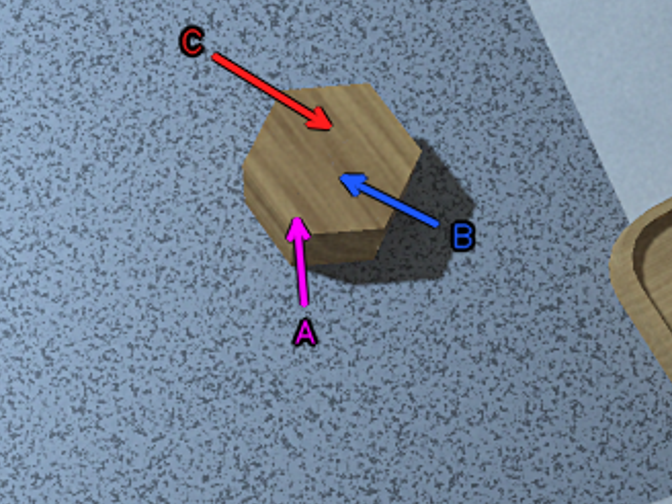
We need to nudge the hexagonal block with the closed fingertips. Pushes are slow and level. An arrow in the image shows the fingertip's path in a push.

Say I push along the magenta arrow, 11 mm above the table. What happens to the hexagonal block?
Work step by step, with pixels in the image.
The push goes from (304, 303) to (296, 221).
In the image, it goes mostly up.
The center of mass is at (328, 178).
The push's line passes left of the center of mass.
Pushing up, left of the center of mass, turns it clockwise.
Answer: It slides, and turns clockwise by about 10° (seen from above).
